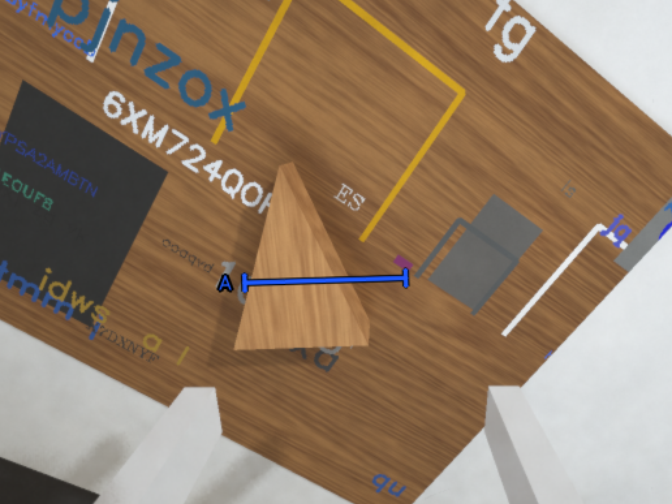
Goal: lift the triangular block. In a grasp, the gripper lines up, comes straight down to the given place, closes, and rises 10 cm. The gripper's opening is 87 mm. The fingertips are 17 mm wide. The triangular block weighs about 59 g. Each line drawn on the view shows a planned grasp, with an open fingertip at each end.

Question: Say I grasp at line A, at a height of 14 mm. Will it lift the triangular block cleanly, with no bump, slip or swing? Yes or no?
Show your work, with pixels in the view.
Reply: Open fingertips: [244, 282] and [405, 277]
Way in: clear.
The fingers overlap it by 16 mm from their tips.
Width at the pads: 54 mm
Once gripped, the pads press on it about 20° from head-on.
Weight: about 59 g
Center of mass: [299, 283], 1 mm horizontally from the middle of where it's gripped
The pads can hold that.
Answer: Yes
